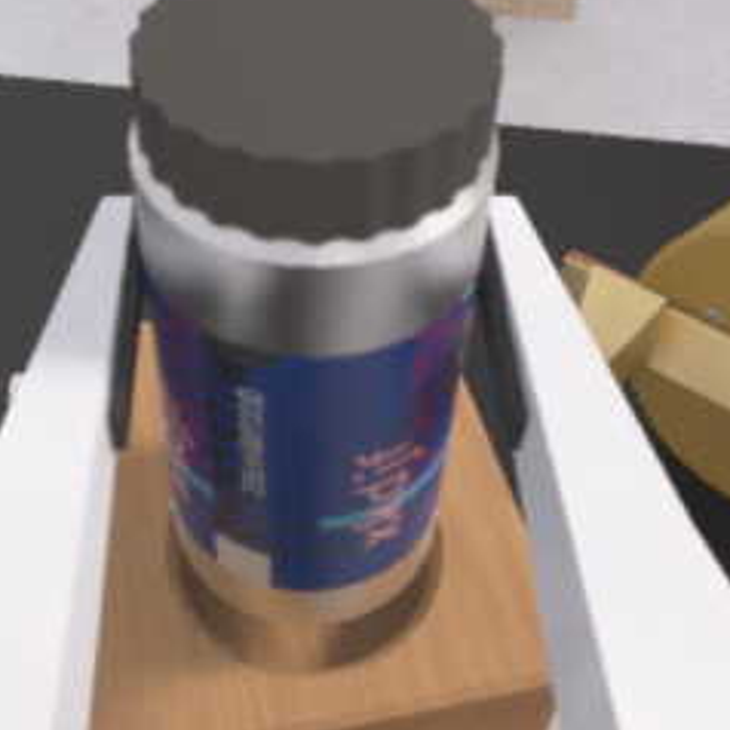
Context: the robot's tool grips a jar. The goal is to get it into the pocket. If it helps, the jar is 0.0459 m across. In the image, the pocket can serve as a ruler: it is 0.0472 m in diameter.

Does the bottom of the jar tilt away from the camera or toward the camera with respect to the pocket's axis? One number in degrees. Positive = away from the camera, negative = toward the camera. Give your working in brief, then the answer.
Bottom at (304, 508)
50 mm back along its center line: (308, 323)
If it were straight, that would be at (309, 323)
The difference has a component of 0.0 px toward the camera
At about 5.15 px/mm, that's 0.0 / 5.15 = 0.0 mm
Its top leans asin(0.0 / 50) = 0° that way
Answer: 0
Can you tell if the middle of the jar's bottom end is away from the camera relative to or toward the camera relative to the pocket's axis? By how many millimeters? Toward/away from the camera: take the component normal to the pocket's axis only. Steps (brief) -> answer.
Bottom at (304, 508), pocket at (304, 540)
Gap along the axis ≈ 10.4 mm
Pushed straight in, it lands at (303, 538)
Its miss has a component of 2.1 px away from the camera
Scale that way ≈ 4.87 px/mm
Offset = 2.1 / 4.87 = 0.4 mm
Answer: Away, 0.4 mm
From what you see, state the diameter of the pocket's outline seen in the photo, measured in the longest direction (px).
256 px
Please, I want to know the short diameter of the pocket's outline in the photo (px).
229 px
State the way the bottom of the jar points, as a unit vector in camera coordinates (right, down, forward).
[0.01, 0.72, 0.69]
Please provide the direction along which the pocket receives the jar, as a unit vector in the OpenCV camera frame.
[0.01, 0.72, 0.69]
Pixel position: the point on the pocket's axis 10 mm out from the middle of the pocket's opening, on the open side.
(304, 511)
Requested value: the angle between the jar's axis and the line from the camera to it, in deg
32°
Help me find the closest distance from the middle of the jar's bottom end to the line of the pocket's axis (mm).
0.4 mm
